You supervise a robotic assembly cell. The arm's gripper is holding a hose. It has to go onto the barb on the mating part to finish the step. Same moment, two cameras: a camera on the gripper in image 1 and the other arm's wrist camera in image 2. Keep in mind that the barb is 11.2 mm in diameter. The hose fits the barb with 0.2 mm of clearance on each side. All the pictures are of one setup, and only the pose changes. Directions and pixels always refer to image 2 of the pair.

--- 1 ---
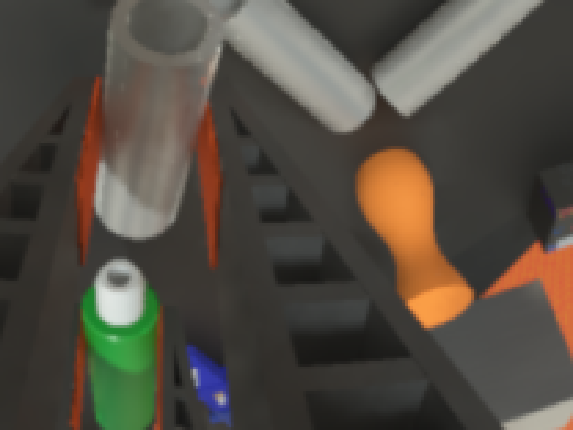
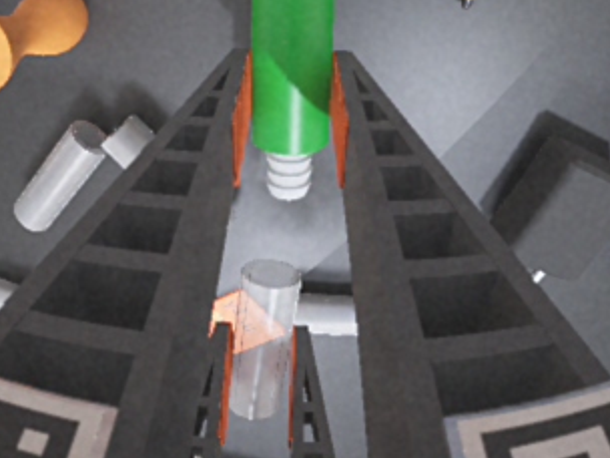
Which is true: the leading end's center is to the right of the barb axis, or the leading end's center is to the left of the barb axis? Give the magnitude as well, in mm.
3.9 mm left

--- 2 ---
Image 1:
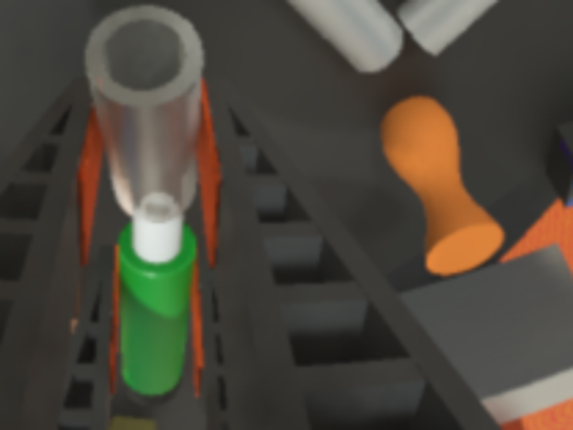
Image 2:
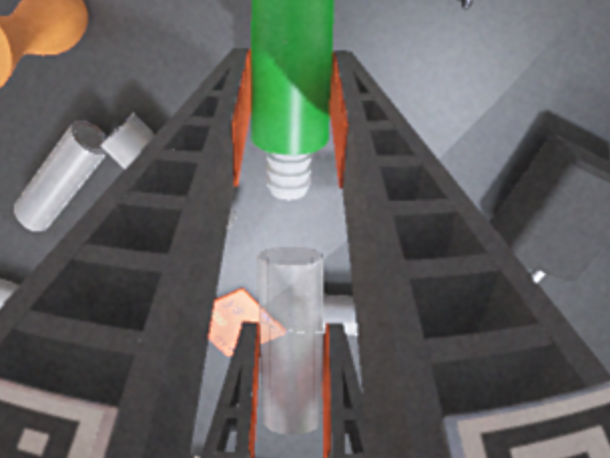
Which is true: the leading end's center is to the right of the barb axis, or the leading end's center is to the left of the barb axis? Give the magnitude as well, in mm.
0.9 mm right

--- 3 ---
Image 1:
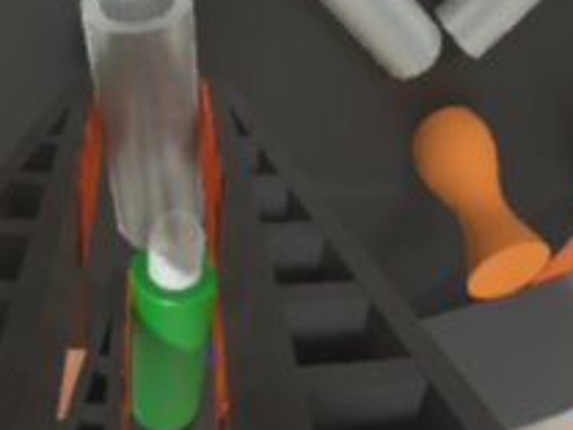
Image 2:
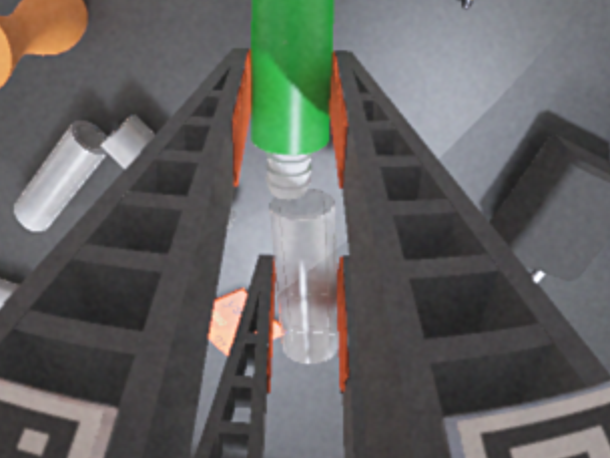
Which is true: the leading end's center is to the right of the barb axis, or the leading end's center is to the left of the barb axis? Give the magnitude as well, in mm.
3.5 mm right
